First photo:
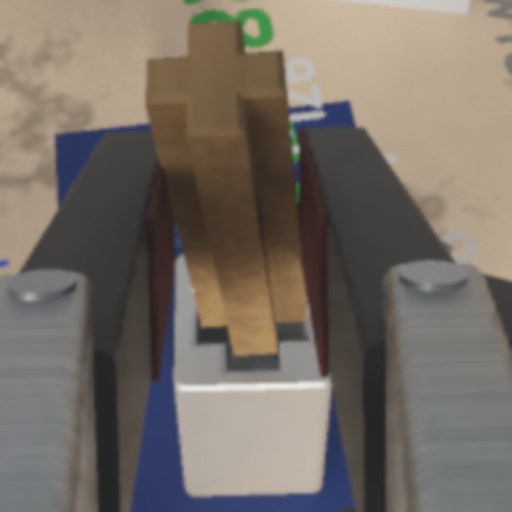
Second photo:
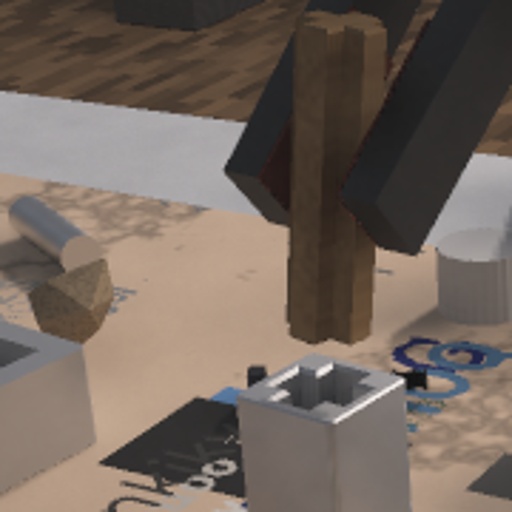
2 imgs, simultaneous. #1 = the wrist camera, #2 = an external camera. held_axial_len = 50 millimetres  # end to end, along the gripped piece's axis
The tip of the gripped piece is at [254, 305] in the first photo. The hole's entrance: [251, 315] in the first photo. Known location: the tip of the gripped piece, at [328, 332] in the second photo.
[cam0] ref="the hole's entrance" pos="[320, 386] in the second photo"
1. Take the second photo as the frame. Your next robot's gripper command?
Tilt the gripped piece's top 6.2° left, pivoting on its tip. Shift the gripped piece 1.8 mm left and 2.6 mm toward the camera. Then push it straight in.

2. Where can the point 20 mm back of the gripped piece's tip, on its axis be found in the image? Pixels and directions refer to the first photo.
[241, 228]

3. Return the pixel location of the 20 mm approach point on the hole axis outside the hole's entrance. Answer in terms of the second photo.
[311, 269]

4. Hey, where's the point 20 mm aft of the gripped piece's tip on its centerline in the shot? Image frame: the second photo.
[333, 212]

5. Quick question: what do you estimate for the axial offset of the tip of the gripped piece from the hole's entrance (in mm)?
8.2

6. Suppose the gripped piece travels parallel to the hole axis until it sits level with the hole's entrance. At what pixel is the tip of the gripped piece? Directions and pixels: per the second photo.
[331, 378]

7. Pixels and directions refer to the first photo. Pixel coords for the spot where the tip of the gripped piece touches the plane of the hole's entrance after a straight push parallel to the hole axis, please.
[254, 337]
